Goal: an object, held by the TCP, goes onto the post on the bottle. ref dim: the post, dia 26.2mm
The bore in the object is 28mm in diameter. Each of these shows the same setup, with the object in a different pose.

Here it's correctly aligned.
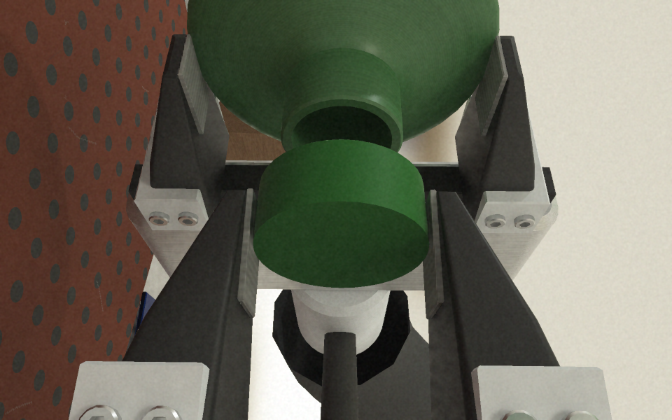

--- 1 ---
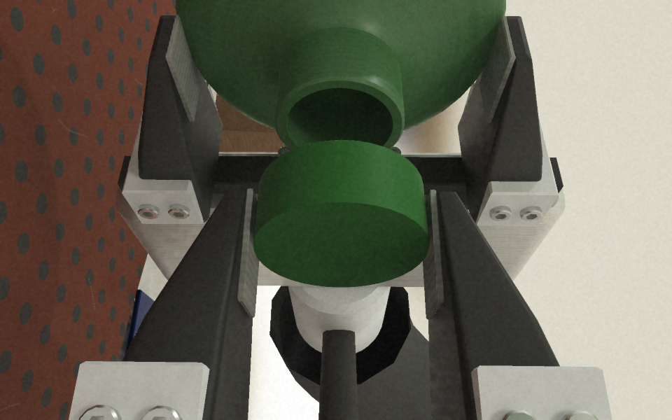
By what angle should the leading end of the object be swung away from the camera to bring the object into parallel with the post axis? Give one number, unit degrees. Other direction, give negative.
0

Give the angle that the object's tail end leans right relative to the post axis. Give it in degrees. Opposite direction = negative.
0

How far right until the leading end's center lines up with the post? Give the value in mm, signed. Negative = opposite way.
-0.4

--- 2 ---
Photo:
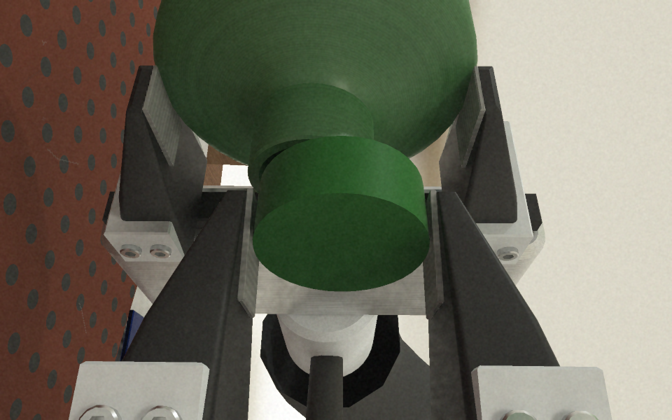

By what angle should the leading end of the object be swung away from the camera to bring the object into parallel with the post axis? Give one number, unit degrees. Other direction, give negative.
-4

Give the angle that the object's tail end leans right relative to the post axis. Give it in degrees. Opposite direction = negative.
0

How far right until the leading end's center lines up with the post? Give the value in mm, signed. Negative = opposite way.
-6.1
